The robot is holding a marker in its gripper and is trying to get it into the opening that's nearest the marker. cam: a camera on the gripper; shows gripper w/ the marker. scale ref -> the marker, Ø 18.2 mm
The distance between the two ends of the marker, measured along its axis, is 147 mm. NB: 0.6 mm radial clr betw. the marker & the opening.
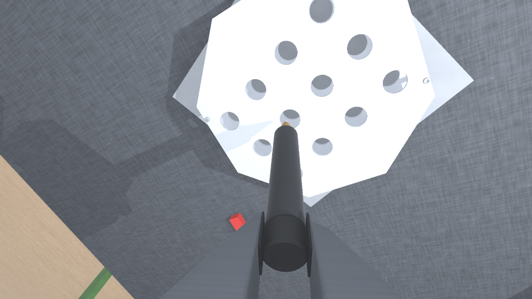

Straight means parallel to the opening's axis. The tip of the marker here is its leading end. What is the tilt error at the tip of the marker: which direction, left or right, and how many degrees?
Left, 5°
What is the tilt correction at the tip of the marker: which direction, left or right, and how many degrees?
Right, 5°
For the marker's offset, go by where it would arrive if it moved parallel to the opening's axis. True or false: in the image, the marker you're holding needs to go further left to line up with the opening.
False
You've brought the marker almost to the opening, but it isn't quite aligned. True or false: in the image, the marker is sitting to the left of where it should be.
True
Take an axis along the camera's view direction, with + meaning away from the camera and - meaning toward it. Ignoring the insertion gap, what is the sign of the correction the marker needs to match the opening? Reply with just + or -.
+
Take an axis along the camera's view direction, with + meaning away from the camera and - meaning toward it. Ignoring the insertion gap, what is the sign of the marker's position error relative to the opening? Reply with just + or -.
-
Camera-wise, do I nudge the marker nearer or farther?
farther
